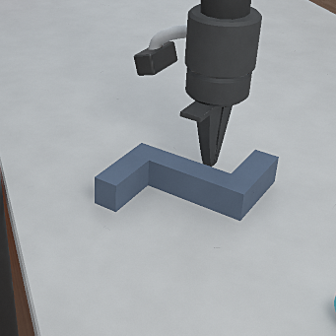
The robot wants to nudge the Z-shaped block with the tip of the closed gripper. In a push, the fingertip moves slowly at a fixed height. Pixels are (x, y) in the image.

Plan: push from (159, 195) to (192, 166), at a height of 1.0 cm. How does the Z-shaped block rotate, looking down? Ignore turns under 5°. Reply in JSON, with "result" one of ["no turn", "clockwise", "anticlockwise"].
{"result": "clockwise"}
